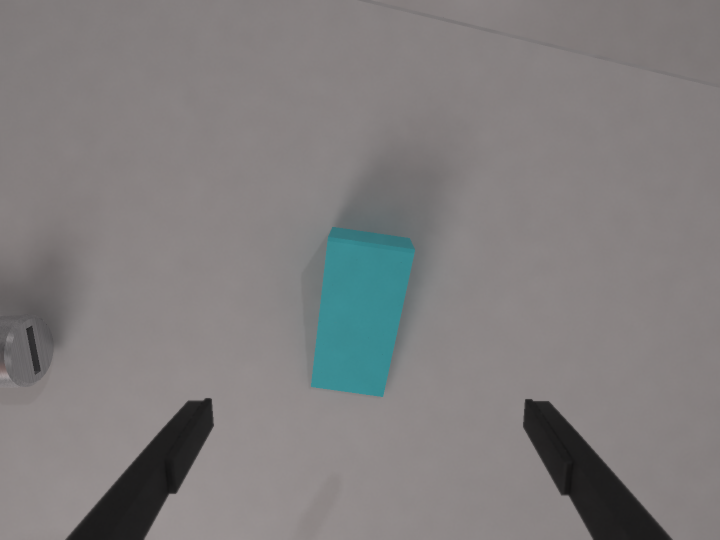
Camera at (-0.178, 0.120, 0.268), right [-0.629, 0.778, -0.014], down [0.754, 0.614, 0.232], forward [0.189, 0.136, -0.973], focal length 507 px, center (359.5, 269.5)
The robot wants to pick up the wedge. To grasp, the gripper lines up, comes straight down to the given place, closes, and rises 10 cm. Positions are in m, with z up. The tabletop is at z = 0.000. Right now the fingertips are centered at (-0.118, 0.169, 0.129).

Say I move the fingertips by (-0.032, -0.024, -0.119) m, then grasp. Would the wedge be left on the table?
Yes

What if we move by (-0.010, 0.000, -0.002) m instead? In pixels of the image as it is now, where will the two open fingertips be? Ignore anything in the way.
(233, 386) and (542, 386)

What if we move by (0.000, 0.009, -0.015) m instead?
(247, 404) and (529, 405)

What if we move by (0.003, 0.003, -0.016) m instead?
(229, 398) and (508, 398)
